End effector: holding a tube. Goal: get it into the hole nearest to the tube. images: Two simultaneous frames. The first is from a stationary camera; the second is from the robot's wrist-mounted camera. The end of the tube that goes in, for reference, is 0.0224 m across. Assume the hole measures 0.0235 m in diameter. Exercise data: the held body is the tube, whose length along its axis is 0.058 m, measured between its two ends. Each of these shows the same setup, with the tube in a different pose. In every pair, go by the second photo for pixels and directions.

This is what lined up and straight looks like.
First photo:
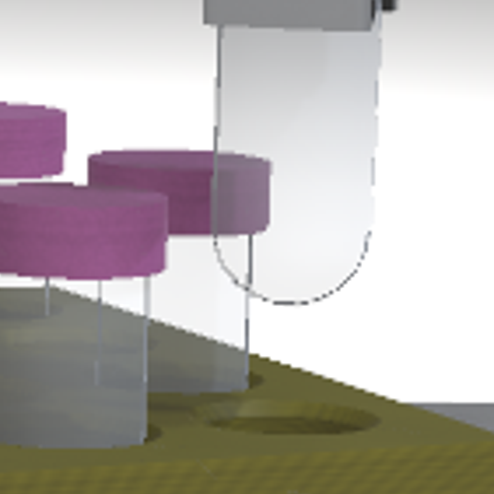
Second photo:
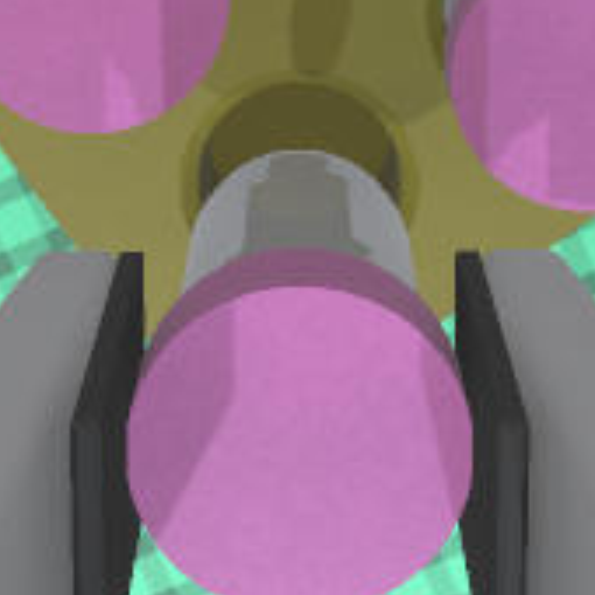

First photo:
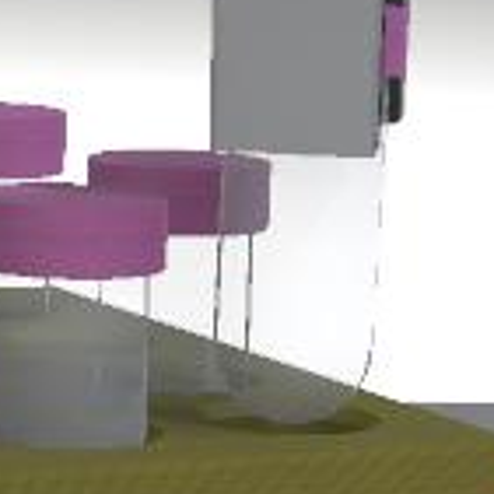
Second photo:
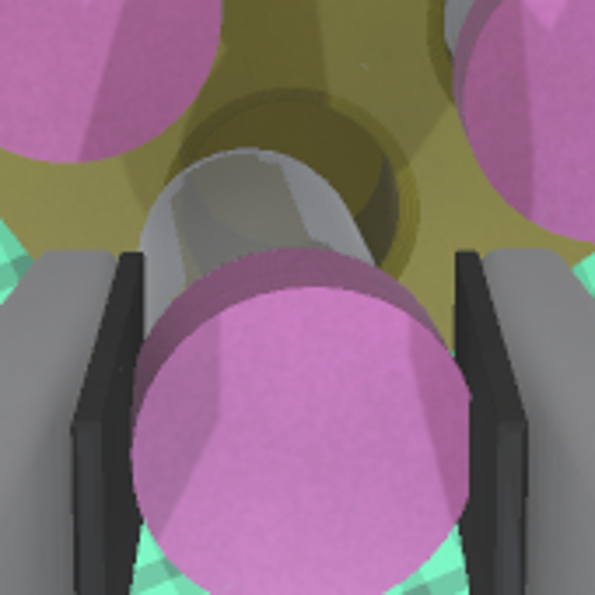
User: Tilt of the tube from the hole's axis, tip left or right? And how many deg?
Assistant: left, 5 degrees
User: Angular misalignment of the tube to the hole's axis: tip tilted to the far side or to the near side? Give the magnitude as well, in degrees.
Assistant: 0 degrees
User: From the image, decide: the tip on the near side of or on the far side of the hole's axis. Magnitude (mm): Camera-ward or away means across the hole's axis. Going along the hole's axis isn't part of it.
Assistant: far side, 1 mm
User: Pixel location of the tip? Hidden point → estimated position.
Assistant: (239, 227)

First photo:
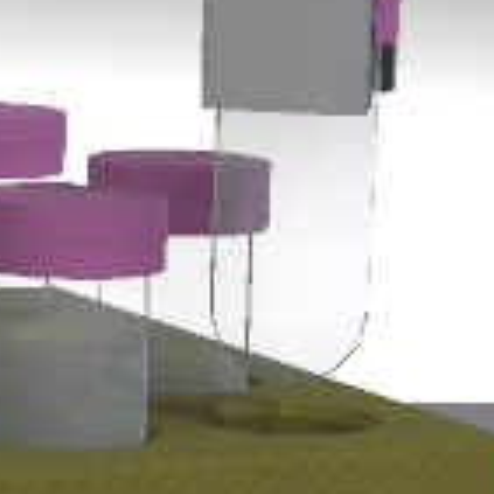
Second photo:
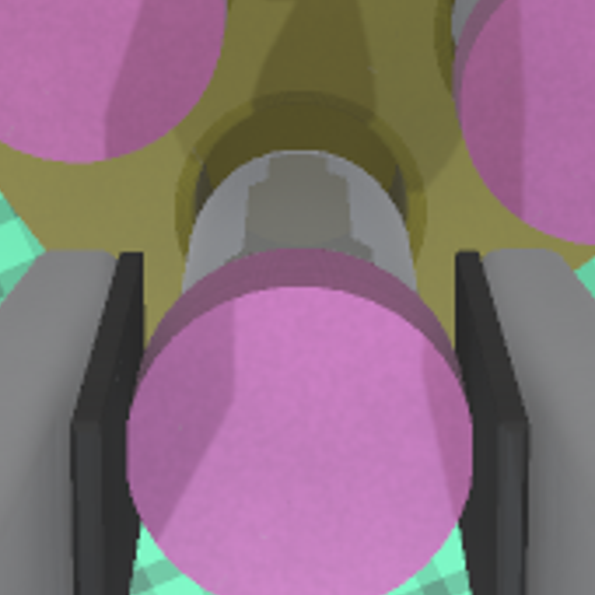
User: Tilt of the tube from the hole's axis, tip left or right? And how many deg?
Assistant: 0 degrees
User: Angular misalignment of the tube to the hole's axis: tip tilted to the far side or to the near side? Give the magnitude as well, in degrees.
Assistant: 0 degrees
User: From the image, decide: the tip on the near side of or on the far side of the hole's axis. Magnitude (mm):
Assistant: 0 mm
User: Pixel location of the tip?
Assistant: (299, 228)
